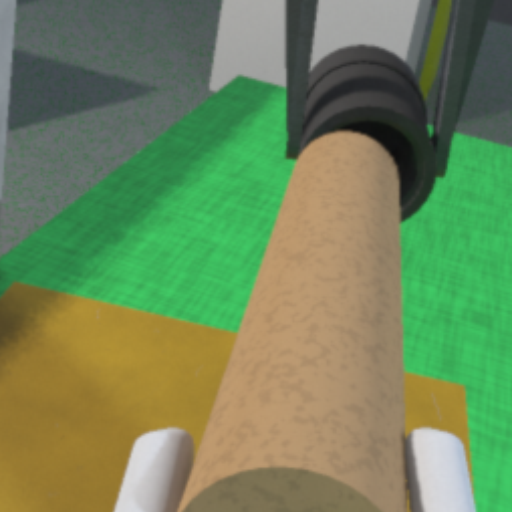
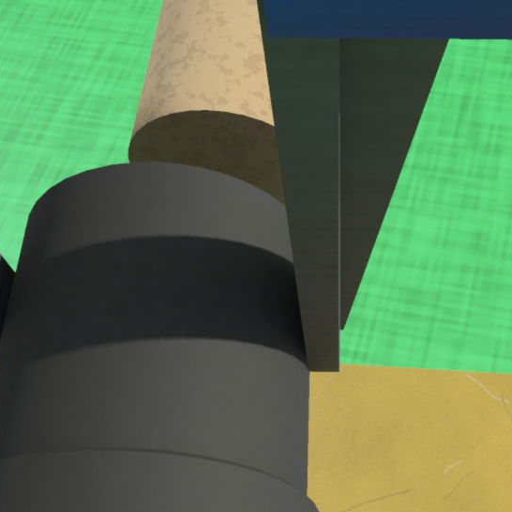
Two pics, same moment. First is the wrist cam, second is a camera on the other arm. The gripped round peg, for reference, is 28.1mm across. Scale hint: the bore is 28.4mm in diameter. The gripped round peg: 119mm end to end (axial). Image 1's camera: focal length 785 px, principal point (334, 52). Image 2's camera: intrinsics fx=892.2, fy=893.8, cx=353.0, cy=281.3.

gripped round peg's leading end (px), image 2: (225, 171)
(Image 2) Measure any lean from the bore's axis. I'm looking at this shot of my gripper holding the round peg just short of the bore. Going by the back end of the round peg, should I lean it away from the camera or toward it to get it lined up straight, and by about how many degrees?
Away from the camera, 4.8°
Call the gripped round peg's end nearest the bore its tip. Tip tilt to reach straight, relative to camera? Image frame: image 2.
4.8° toward the camera.
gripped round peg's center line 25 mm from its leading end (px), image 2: (247, 41)
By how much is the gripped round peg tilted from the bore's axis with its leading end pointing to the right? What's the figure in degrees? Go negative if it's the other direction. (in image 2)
-3.7
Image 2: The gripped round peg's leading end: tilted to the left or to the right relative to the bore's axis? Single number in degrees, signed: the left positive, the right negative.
+3.7
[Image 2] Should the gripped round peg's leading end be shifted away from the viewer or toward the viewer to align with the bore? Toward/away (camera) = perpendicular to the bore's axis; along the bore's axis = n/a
away
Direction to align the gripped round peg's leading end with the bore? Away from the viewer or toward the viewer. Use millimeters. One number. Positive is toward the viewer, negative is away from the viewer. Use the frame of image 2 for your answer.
-2.8
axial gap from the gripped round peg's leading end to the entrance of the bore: 12.6 mm
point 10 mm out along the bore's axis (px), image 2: (179, 192)
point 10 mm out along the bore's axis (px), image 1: (369, 186)
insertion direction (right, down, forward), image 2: [0.01, 0.85, -0.53]
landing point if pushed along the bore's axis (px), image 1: (344, 162)
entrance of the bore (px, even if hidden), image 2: (173, 249)
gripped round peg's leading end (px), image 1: (345, 182)
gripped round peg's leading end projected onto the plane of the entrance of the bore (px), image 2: (219, 243)
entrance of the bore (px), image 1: (367, 170)
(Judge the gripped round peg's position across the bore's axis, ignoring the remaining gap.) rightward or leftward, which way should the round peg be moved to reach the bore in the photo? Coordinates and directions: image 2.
leftward
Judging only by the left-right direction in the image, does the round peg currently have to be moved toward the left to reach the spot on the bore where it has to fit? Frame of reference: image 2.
Yes
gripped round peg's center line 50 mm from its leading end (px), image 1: (331, 276)
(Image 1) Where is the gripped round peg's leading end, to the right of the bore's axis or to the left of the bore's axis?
left
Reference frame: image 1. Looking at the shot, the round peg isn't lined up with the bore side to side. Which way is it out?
Left
